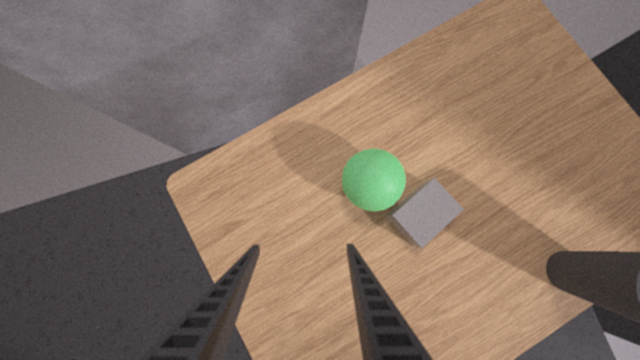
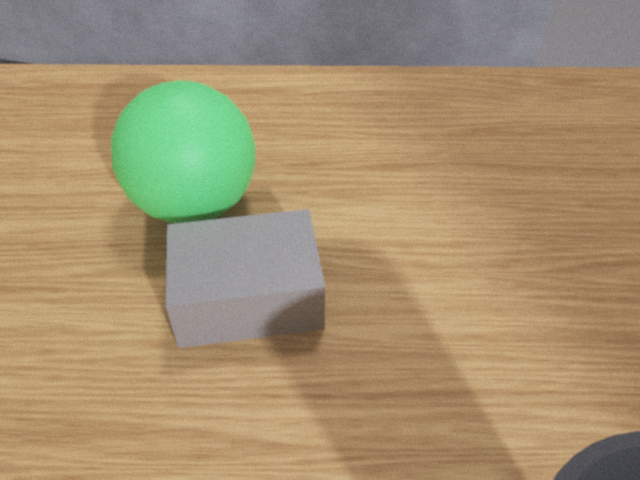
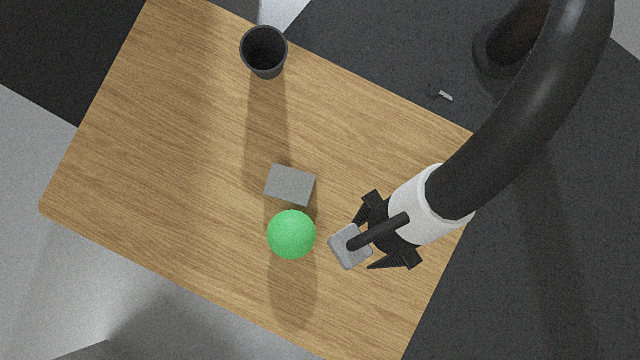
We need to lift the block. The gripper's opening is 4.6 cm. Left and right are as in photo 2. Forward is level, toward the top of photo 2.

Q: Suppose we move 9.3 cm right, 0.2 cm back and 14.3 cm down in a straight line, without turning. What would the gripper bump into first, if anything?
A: The ball
